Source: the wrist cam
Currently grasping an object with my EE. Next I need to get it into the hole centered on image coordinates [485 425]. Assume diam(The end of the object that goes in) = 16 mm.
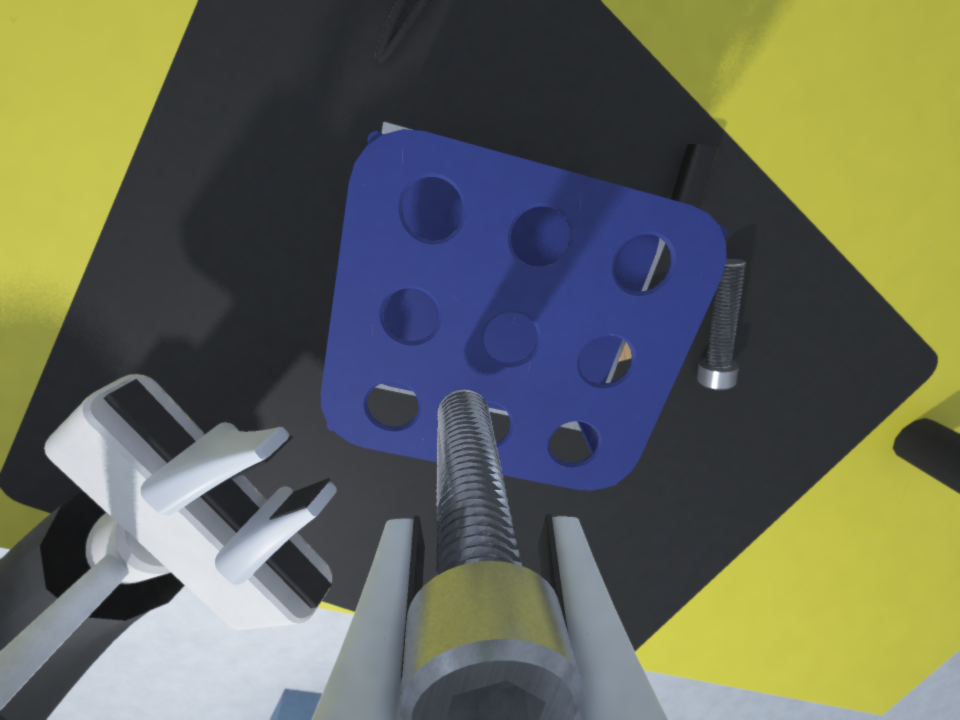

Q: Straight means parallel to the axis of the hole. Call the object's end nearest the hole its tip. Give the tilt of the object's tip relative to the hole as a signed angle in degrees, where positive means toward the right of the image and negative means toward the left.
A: -3°

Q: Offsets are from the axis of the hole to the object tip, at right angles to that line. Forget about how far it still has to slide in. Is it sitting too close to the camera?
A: Yes

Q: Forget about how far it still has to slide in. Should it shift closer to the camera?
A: No

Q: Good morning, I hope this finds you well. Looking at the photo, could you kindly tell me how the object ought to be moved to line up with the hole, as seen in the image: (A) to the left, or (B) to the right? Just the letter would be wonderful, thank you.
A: B

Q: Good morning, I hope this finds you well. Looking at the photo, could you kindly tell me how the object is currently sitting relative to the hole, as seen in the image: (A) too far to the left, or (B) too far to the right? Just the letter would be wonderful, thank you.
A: A
